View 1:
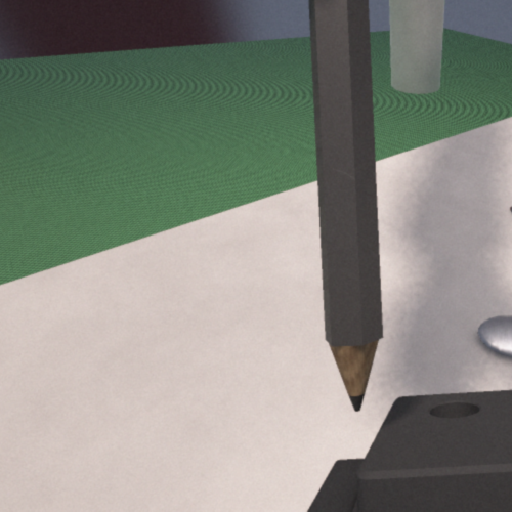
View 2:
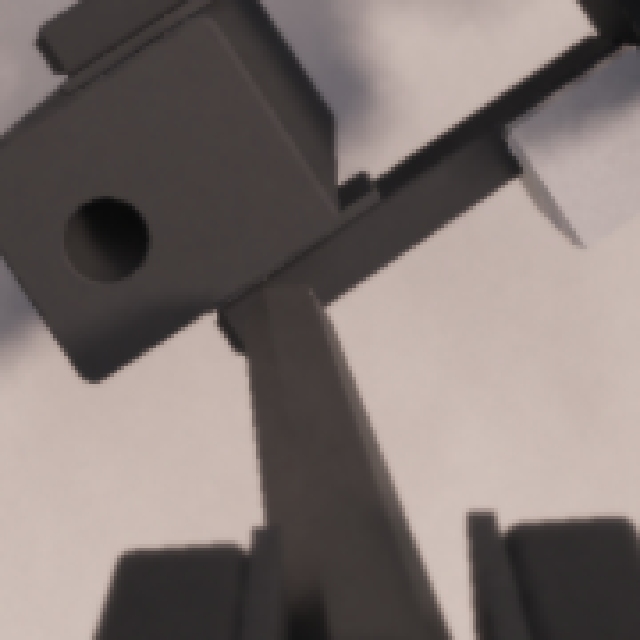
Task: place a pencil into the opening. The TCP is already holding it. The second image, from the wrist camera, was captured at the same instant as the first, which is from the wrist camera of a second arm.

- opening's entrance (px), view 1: (454, 408)
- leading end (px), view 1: (357, 410)
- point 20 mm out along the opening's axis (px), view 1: (448, 309)
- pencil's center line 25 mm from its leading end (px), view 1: (350, 259)
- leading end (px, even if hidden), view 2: (281, 299)
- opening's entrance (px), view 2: (105, 241)
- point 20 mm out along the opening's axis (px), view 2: (72, 297)
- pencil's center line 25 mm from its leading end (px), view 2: (296, 362)
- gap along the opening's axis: 0.5 cm
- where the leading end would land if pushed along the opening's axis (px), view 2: (283, 283)
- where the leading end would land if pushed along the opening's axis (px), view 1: (358, 444)
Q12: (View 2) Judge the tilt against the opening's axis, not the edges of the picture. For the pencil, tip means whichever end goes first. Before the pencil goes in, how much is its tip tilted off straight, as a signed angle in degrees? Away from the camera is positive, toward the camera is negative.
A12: +7°
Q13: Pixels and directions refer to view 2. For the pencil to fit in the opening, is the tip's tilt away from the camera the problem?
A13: Yes
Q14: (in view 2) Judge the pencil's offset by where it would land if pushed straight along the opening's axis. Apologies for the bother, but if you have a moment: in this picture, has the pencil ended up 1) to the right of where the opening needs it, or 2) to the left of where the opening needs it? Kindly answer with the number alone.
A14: 1
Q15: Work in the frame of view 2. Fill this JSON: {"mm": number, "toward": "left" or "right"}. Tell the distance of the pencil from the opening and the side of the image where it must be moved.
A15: {"mm": 22, "toward": "left"}
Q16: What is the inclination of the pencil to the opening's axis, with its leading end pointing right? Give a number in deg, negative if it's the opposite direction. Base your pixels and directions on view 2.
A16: -3
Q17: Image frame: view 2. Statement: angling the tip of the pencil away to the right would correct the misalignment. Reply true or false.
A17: true
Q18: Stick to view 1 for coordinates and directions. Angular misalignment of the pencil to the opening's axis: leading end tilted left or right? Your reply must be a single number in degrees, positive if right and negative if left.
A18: -1
